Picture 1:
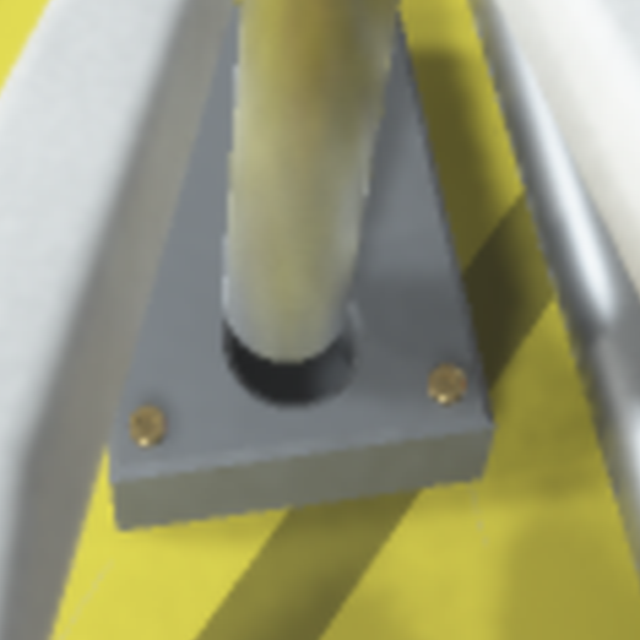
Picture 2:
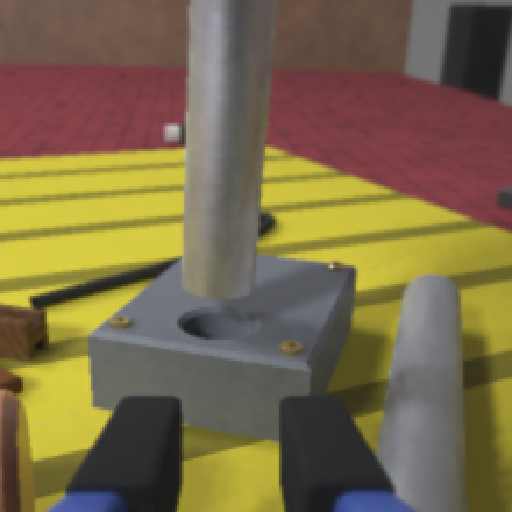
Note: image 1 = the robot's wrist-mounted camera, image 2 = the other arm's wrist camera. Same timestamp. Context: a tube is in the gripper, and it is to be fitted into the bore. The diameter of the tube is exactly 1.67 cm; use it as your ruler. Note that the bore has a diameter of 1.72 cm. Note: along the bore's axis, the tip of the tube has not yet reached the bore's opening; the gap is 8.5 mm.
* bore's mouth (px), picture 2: x=219, y=322
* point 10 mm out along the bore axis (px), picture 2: x=219, y=282
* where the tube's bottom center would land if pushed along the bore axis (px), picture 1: x=284, y=325
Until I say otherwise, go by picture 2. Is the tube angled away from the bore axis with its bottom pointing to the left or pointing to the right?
left
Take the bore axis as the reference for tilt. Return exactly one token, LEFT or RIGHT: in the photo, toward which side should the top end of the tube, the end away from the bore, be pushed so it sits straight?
LEFT
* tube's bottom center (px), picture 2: x=217, y=285
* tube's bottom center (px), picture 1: x=285, y=297
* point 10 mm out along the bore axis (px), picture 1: x=294, y=303
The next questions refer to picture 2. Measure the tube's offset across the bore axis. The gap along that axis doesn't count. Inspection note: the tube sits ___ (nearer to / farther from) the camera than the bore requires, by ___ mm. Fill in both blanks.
Farther from, 2 mm
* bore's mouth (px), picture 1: x=293, y=335
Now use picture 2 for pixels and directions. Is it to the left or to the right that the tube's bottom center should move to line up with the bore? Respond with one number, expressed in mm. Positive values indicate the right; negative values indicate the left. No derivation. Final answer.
0
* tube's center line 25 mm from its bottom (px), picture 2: x=223, y=176
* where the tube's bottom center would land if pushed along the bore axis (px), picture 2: x=217, y=319
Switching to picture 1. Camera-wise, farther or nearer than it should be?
Farther
